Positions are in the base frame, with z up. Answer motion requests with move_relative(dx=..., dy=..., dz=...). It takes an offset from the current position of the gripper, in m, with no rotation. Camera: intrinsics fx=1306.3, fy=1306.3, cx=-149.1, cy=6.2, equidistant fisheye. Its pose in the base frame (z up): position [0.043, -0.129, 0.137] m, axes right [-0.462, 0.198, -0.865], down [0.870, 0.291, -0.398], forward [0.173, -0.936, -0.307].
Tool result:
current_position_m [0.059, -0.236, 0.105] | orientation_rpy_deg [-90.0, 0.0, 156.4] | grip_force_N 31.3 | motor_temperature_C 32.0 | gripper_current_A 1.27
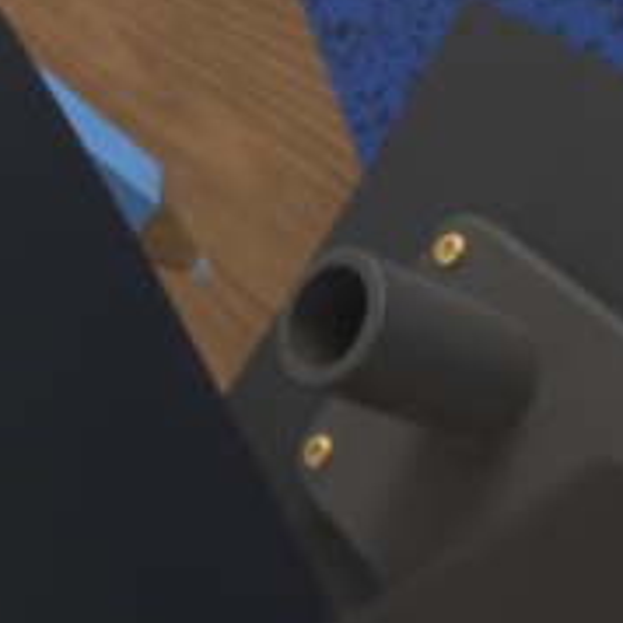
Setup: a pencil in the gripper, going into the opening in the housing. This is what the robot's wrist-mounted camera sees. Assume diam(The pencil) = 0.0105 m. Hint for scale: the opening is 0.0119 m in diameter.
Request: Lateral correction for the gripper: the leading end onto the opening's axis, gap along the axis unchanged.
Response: move_relative(dx=0.000, dy=-0.001, dz=0.000)
